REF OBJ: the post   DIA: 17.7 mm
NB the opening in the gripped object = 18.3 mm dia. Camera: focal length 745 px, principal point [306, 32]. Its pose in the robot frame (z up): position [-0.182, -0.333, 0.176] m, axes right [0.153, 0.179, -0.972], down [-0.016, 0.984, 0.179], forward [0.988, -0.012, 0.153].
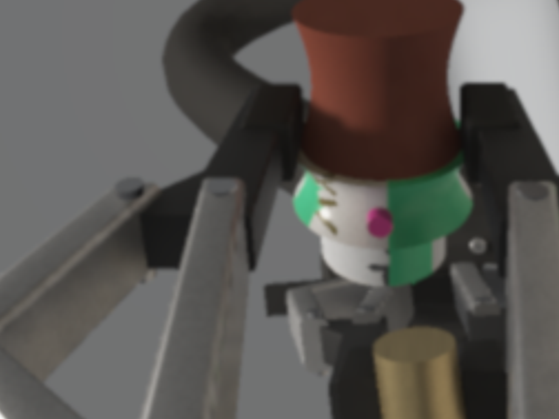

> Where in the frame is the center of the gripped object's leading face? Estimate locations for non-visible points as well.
[383, 247]

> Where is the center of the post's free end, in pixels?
[413, 343]

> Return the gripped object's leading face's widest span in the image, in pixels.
122 px

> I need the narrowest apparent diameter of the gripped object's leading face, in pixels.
73 px

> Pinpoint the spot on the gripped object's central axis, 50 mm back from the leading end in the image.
[377, 34]

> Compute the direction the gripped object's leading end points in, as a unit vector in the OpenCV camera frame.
[0.06, 0.94, 0.33]

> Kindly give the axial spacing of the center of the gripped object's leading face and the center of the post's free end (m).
0.0206 m

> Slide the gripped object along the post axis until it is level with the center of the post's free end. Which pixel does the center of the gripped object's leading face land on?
[395, 339]

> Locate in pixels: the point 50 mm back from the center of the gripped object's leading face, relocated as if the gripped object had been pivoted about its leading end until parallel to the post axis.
[352, 23]

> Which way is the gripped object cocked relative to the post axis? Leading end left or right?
left

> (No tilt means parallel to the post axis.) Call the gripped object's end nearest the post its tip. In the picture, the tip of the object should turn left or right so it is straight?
right

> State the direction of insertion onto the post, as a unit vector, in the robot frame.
[0.00, 1.00, 0.05]

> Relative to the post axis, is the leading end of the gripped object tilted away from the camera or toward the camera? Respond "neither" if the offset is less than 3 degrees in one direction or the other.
away

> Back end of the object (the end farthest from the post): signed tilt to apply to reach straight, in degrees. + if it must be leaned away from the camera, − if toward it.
19.4°

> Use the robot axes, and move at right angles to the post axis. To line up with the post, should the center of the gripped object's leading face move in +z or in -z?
-z

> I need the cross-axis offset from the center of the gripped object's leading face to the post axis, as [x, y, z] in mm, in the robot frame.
[-2.7, 0.2, -4.0]

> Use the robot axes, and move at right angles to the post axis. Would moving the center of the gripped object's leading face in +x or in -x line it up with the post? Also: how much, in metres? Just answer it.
-x, 0.0027 m

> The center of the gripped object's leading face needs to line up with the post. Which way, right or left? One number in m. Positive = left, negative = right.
-0.0038

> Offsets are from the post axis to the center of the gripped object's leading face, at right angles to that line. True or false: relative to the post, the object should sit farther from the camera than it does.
False

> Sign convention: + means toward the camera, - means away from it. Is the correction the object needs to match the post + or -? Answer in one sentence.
The correction is +.
